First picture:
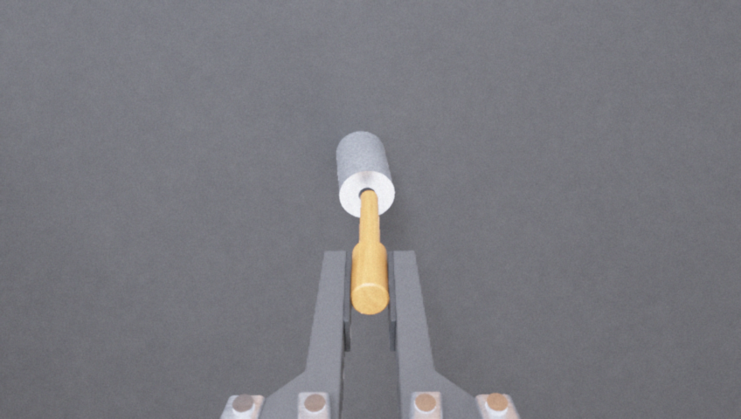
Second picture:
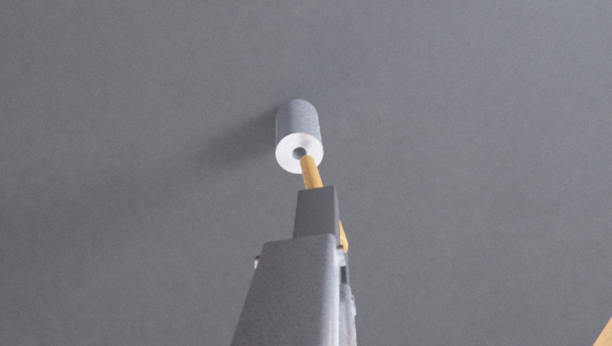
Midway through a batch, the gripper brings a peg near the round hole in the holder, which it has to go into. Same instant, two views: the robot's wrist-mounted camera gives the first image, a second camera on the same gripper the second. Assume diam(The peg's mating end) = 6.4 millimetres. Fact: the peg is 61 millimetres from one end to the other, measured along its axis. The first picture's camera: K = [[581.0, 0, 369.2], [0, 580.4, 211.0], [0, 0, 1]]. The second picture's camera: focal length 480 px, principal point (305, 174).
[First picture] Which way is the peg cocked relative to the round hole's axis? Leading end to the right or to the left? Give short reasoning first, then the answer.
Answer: Leading end at (369, 197)
50 mm back along its center line: (369, 276)
If it were straight, that would be at (384, 288)
The difference has a component of 12.5 px to the left
At about 3.5 px/mm, that's 12.5 / 3.5 = 3.6 mm
Its tail end leans asin(3.6 / 50) = 4° that way, so its leading end points to the right
Answer: right
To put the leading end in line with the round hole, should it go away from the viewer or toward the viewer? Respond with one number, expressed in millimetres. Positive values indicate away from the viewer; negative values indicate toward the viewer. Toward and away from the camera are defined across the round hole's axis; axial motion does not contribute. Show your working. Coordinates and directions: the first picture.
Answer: The first picture: leading end at (369, 197), round hole at (367, 195)
The second picture: leading end at (306, 160), round hole at (299, 153)
Let g be the gap along the axis, d the offset away from the first picture's camera, and s the offset to the right in the first picture
s ≈ 0.7 mm
In the first picture it looks 1.0 mm out along the axis: 0.53 g + 0.85 d = 1.0
In the second picture it looks 2.9 mm across the axis (right is positive): -0.96 d + 0.27 s = 2.9
Solving: g = 6.4 mm, d = -2.8 mm
Answer: 2.8
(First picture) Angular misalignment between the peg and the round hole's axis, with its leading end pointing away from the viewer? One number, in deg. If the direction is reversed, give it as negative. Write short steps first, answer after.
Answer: Leading end at (369, 197)
50 mm back along its center line: (369, 276)
If it were straight, that would be at (384, 288)
The difference has a component of 13.9 px toward the viewer
At about 2.68 px/mm, that's 13.9 / 2.68 = 5.2 mm
Its tail end leans asin(5.2 / 50) = 6° that way, so its leading end points away from the viewer
Answer: 6
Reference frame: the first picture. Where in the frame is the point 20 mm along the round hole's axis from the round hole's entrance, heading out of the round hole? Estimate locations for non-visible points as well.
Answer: (372, 225)
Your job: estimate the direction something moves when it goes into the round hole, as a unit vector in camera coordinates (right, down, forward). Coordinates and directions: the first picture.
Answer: [-0.09, -0.55, 0.83]
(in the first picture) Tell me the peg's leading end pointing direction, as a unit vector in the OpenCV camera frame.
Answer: [0.00, -0.47, 0.88]
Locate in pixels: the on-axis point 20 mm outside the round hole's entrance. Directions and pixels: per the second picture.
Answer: (301, 179)
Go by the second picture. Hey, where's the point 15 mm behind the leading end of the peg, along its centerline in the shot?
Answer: (311, 177)
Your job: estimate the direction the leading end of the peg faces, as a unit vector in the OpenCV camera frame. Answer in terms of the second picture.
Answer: [-0.12, -0.47, 0.88]
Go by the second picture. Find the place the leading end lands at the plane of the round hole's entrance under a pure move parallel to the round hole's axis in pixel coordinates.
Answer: (306, 153)
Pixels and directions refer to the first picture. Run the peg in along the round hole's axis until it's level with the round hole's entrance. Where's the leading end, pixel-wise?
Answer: (367, 188)
